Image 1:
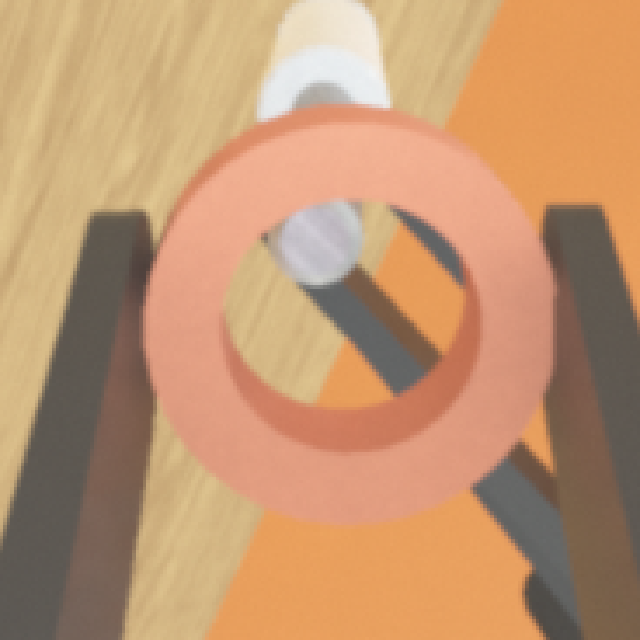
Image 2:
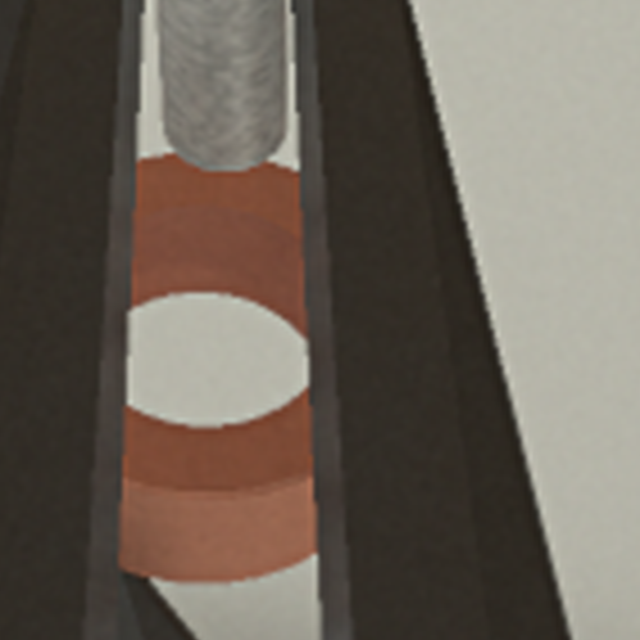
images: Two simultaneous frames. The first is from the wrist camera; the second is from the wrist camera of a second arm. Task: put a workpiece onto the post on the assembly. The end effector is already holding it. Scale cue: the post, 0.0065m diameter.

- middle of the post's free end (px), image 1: (315, 241)
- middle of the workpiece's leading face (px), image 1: (343, 292)
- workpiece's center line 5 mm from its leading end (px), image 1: (348, 313)
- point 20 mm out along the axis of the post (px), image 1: (310, 318)
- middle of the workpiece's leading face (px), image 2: (204, 310)
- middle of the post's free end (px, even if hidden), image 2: (225, 132)
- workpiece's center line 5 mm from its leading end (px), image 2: (202, 365)
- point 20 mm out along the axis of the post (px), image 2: (231, 355)
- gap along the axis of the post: 13.7 mm
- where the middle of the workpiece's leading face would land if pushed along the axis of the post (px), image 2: (198, 152)
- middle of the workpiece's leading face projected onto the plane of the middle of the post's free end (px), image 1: (343, 242)

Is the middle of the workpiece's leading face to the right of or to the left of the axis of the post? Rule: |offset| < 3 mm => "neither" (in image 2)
neither

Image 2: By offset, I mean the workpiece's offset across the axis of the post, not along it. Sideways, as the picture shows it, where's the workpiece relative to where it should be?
Too far left
